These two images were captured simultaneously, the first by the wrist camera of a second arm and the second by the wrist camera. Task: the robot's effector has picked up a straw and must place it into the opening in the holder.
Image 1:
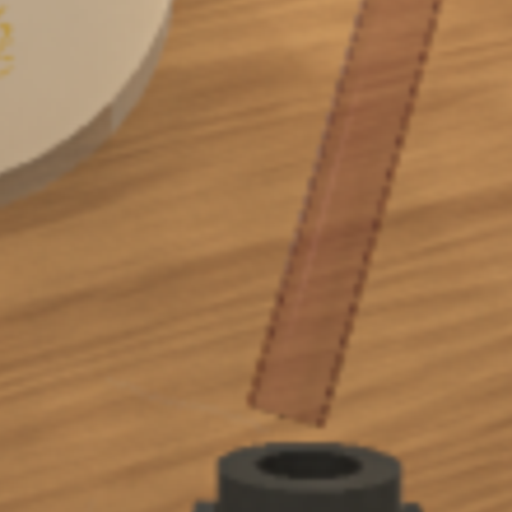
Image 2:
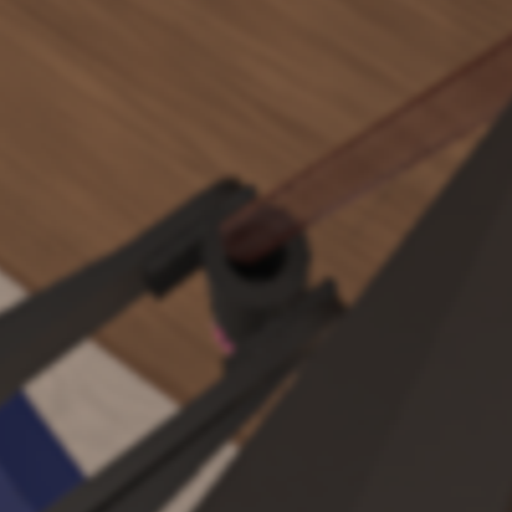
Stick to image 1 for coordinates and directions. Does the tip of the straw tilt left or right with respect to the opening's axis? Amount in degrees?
15° left
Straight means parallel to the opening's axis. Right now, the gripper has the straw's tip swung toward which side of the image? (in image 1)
Left
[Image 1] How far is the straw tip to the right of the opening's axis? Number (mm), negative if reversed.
-1.9
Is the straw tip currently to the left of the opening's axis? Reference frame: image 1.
yes
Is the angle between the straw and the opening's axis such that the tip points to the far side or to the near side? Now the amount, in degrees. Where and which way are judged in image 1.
16° to the near side
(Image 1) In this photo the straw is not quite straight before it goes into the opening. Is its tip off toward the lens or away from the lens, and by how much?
Toward the lens, 16°
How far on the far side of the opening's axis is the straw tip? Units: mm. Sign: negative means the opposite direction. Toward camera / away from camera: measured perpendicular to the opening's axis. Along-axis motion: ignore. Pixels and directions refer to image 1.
-0.8
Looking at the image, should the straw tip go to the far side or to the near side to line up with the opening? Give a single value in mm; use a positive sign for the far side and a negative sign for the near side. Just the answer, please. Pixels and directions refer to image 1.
0.8
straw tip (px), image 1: (285, 417)
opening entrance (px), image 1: (309, 464)
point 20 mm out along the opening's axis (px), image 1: (314, 200)
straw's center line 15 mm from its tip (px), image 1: (338, 224)
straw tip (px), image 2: (241, 238)
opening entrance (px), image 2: (256, 253)
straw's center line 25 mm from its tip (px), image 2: (316, 192)
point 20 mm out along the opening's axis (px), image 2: (254, 210)
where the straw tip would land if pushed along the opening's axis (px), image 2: (242, 245)
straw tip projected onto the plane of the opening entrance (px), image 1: (284, 467)
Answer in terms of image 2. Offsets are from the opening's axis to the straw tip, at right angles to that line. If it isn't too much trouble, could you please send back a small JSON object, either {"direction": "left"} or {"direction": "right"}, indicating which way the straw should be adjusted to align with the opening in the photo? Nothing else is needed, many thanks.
{"direction": "right"}
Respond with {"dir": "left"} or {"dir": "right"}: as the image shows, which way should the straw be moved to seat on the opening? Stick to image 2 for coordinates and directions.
{"dir": "right"}
